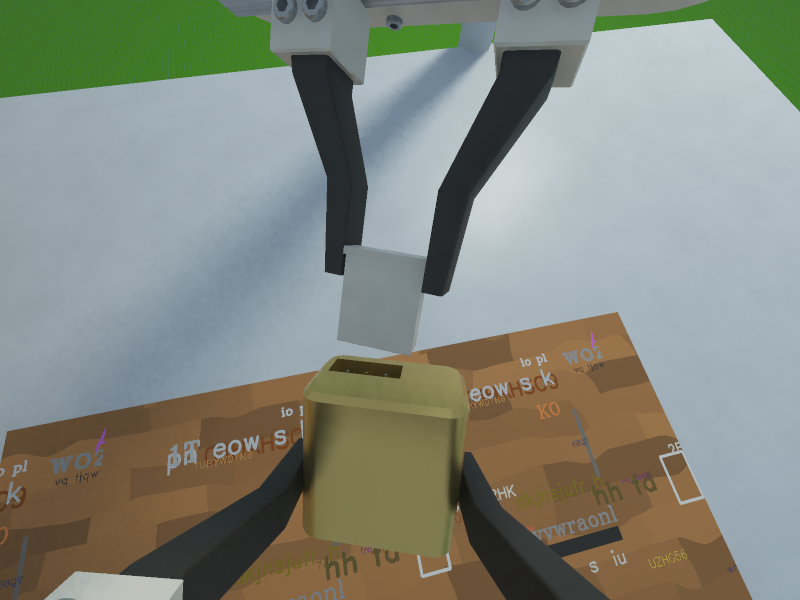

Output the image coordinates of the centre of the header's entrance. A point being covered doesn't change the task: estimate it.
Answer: (366, 368)
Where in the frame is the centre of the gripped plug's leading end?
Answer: (377, 343)
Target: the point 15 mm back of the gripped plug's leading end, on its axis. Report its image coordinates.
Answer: (384, 292)
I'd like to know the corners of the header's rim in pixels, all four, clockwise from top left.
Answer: (337, 358), (403, 365), (400, 378), (328, 370)
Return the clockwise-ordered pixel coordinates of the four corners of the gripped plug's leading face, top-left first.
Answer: (336, 340), (348, 331), (415, 346), (410, 356)
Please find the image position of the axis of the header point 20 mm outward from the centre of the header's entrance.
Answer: (370, 305)
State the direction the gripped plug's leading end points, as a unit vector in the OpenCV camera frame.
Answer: [-0.15, 0.96, 0.22]
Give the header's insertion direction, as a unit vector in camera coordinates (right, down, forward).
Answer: [-0.07, 0.97, 0.22]
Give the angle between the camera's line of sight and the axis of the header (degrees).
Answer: 65
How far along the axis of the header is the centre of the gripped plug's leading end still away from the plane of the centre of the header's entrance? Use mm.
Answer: 11 mm
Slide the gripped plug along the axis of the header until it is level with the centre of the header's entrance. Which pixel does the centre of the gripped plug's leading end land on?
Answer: (375, 377)
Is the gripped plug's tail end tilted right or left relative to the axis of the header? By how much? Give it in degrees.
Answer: 4° right
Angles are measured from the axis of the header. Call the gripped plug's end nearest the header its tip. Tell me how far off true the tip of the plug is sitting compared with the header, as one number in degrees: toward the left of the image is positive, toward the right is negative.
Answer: 4°
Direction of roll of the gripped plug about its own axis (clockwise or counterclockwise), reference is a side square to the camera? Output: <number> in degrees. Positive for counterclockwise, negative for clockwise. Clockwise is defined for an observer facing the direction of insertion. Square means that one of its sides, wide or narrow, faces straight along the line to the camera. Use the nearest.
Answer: -13
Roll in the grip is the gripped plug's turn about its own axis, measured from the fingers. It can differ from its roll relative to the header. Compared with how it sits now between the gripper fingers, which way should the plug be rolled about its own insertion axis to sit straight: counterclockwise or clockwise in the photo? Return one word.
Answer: clockwise
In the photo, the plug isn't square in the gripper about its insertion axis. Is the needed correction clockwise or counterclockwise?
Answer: Clockwise
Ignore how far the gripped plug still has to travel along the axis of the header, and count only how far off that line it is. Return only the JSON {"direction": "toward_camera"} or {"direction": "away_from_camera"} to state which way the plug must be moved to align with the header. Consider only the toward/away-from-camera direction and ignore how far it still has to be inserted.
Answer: {"direction": "away_from_camera"}
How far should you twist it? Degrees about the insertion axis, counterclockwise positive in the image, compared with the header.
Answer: +6
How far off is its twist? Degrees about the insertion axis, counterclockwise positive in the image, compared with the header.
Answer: -6
